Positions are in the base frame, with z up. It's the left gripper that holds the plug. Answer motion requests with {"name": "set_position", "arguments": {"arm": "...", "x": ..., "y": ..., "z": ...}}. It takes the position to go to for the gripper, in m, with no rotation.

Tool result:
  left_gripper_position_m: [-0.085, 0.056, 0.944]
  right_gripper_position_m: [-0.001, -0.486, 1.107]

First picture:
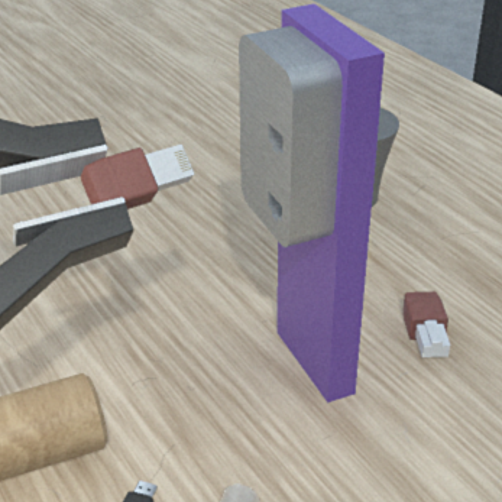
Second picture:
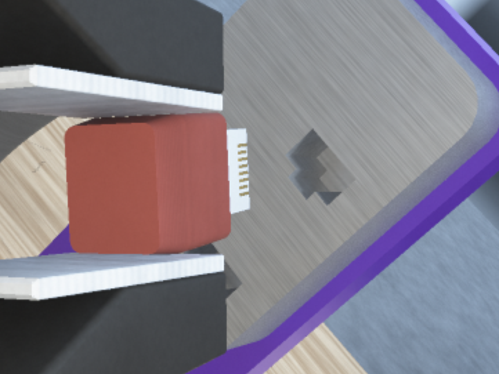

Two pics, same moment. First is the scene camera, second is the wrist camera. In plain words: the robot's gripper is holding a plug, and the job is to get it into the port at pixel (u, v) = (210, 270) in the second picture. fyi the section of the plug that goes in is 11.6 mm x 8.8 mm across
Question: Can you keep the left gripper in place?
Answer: {"name": "set_position", "arguments": {"arm": "left", "x": -0.085, "y": 0.056, "z": 0.944}}
